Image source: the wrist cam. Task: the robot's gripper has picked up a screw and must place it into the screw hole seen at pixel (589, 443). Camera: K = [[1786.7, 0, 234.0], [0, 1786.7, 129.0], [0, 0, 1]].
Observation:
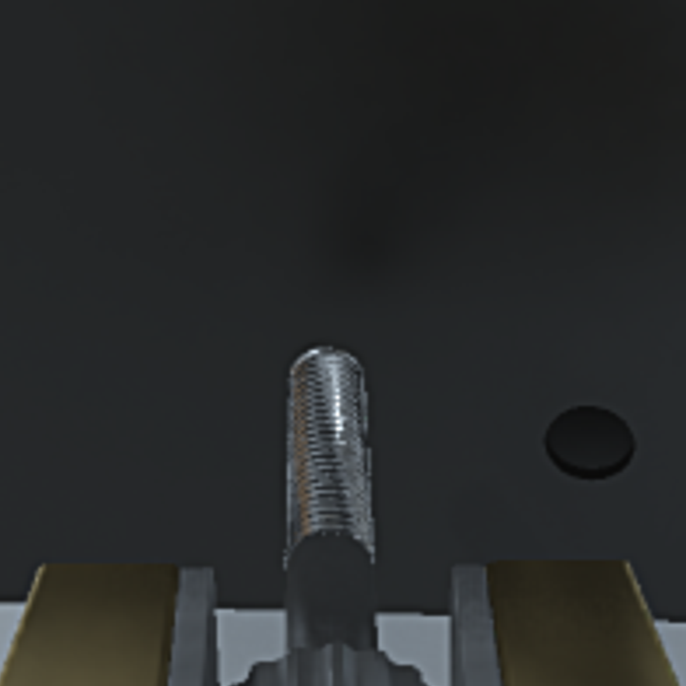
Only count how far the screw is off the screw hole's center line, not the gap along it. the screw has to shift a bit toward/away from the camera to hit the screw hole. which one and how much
away, 9 mm
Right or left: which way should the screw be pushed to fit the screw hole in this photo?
It should be pushed to the right.
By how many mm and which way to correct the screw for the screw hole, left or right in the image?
22 mm right
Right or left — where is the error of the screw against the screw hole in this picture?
Left
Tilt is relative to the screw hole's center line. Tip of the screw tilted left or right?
Left
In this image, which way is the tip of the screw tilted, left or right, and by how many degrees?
Left, 9.1 degrees
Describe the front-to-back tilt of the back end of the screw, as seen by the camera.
Leaning toward the camera
